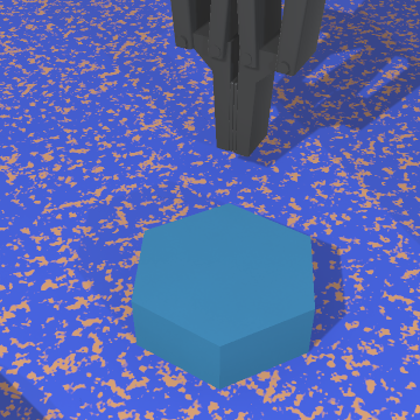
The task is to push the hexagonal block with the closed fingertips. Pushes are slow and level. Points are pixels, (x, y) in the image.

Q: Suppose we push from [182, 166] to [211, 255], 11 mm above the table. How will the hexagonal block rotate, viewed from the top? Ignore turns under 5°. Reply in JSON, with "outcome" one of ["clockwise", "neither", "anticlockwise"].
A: {"outcome": "neither"}
